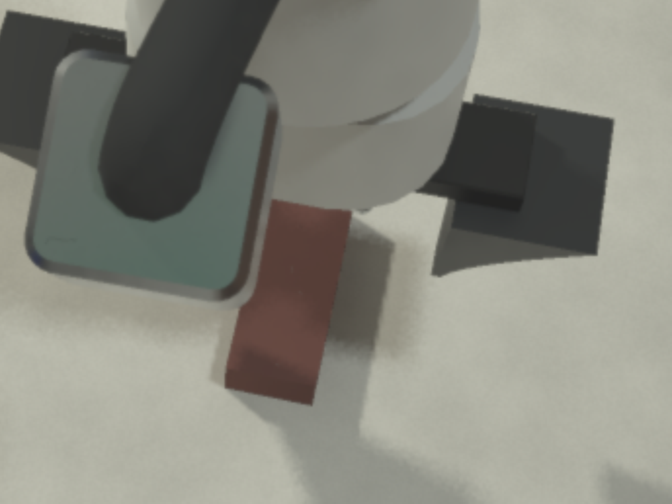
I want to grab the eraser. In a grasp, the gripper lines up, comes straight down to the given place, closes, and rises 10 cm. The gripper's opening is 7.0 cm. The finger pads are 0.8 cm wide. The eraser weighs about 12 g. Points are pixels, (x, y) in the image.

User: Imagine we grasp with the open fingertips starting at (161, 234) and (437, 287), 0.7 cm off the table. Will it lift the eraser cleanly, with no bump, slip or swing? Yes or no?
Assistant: Yes
